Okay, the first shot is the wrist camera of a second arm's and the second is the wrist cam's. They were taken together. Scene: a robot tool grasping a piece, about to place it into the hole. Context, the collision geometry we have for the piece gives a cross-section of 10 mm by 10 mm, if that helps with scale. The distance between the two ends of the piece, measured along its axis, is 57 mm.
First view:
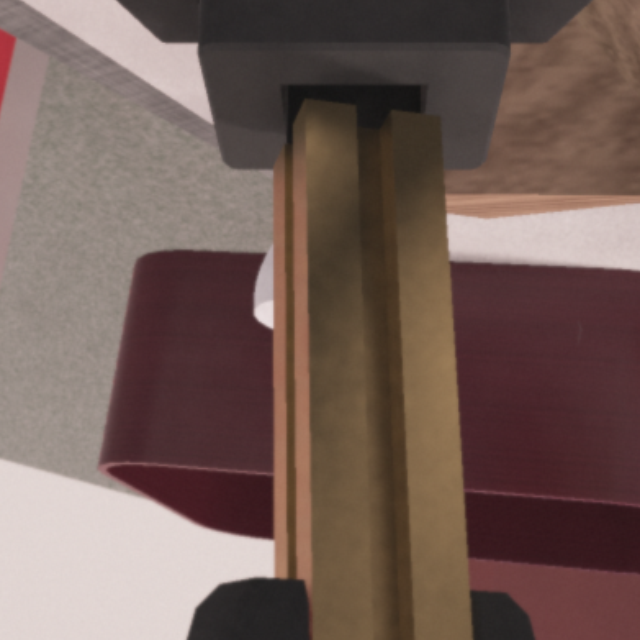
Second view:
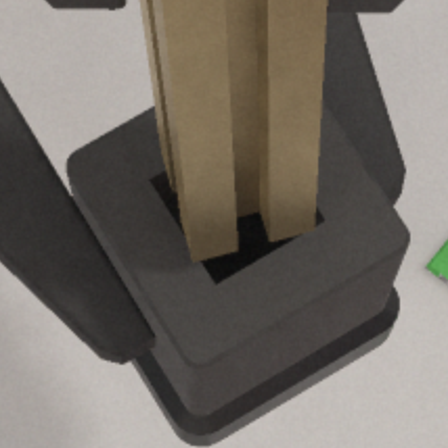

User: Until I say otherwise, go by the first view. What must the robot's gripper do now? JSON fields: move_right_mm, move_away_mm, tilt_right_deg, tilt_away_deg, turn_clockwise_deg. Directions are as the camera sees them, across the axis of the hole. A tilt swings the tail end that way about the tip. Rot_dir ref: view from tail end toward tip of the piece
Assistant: {"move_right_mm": 0.0, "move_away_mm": 0.1, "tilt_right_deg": -2, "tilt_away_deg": 6, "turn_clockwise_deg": -16}
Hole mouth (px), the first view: x=354, y=116
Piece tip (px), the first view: x=354, y=142
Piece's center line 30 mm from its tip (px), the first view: x=366, y=545
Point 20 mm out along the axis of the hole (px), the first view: x=354, y=378
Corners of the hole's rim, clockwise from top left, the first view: x=280, y=84, x=428, y=84, x=421, y=144, x=287, y=144
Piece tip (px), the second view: x=237, y=191
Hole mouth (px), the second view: x=237, y=200
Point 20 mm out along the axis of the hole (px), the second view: x=241, y=114
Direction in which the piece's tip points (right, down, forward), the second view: [0.04, 0.33, 0.94]
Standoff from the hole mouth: 2 mm
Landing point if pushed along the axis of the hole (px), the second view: x=236, y=199
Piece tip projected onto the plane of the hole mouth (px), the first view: x=354, y=115
